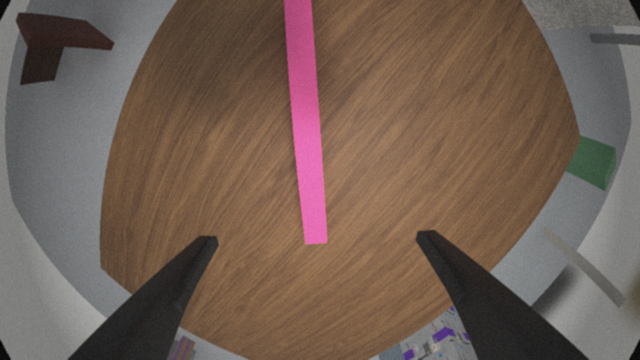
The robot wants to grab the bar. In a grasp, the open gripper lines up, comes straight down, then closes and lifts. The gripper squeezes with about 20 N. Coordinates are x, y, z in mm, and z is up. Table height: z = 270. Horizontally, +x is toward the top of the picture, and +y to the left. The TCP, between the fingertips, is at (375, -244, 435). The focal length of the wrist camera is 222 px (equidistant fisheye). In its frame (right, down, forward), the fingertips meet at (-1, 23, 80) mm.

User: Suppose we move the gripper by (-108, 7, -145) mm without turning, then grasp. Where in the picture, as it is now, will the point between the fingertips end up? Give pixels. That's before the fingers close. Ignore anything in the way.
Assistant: (310, 242)

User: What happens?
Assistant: The fingers miss it, and close on air.

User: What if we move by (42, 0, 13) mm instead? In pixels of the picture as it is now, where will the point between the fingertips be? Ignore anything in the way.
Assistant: (317, 131)

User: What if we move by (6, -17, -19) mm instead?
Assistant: (355, 203)

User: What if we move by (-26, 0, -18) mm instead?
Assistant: (317, 261)

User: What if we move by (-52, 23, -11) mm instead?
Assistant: (276, 303)

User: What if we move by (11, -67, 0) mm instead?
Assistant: (476, 208)

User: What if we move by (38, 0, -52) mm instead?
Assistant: (315, 121)

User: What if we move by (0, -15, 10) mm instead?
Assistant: (363, 257)

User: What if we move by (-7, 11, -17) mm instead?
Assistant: (292, 232)
